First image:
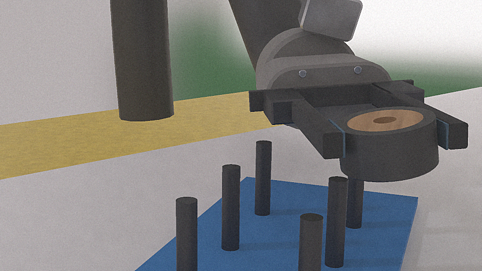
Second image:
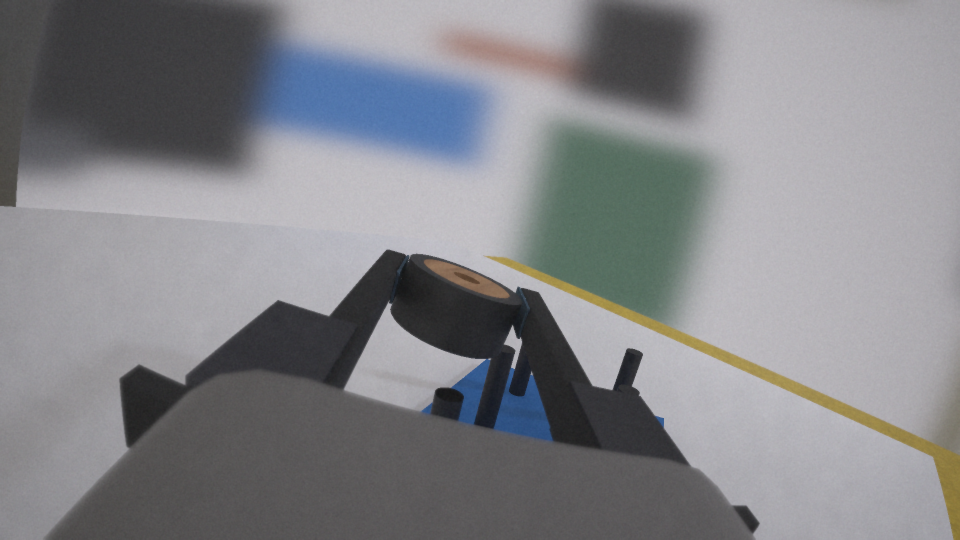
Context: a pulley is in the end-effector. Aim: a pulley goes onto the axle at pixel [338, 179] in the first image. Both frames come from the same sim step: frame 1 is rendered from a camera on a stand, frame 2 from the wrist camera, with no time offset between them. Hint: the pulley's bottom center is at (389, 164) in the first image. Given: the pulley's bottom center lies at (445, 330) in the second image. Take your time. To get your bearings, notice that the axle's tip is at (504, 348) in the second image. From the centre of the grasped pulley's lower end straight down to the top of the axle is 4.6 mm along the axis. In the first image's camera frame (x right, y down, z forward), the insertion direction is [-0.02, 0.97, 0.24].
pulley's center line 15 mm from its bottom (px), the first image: (386, 133)
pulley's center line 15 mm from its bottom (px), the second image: (460, 293)
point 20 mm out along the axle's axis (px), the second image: (517, 300)
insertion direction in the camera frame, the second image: [-0.22, 0.96, 0.19]
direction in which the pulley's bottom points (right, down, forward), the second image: [-0.38, 0.91, 0.15]
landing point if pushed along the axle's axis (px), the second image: (442, 341)
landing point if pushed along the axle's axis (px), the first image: (388, 174)

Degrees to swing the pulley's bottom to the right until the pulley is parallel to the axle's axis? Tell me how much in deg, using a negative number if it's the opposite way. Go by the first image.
-9

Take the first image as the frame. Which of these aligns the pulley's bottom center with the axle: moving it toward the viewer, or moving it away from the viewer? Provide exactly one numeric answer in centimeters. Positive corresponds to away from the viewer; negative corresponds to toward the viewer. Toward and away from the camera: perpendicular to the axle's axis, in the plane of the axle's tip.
-1.2

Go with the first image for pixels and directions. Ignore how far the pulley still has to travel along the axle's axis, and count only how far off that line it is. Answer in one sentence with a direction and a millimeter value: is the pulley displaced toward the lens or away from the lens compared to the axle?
It is displaced 12 mm away from the lens.

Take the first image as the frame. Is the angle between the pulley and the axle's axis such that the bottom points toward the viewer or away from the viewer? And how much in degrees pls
4° away

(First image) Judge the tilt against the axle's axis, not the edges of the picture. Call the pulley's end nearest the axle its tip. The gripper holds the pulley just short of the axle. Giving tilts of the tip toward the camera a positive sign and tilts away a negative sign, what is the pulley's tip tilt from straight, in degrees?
-4°

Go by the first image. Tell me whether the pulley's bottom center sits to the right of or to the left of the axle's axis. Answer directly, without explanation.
right

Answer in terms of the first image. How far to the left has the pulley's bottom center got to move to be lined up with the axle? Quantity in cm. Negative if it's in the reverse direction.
2.2

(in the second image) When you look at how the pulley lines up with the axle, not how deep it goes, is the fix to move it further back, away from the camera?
Yes

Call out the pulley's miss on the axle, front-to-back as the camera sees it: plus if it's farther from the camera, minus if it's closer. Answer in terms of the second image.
-8 mm

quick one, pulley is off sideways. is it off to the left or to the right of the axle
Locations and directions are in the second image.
to the left

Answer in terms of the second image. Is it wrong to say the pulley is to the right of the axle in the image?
Yes

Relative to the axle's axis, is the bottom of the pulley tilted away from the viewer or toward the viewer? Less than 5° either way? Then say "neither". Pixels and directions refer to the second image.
neither

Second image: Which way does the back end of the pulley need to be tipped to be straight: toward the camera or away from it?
The back end needs to be tipped toward the camera.
